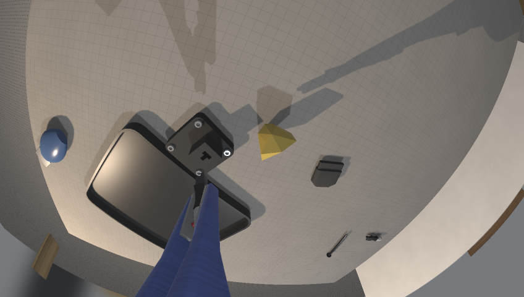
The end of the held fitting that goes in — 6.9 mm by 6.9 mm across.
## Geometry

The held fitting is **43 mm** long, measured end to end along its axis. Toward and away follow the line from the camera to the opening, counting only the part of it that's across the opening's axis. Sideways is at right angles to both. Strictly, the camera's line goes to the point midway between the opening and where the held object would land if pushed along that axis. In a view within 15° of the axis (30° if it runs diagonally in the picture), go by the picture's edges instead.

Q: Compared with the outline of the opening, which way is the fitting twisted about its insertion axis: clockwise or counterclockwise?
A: It's twisted clockwise.
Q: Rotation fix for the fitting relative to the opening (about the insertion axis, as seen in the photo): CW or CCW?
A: CCW
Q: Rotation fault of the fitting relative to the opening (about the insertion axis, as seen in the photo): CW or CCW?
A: CW
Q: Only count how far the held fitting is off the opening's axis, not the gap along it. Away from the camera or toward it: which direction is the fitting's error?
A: Toward the camera.
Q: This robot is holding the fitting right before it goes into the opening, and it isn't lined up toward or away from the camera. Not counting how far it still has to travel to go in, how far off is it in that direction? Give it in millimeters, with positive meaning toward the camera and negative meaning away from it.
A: +2 mm
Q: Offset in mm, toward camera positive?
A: 2 mm
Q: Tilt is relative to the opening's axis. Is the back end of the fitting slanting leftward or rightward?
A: It slants rightward.
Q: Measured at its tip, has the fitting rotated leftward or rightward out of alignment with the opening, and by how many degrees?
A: Leftward, 8°
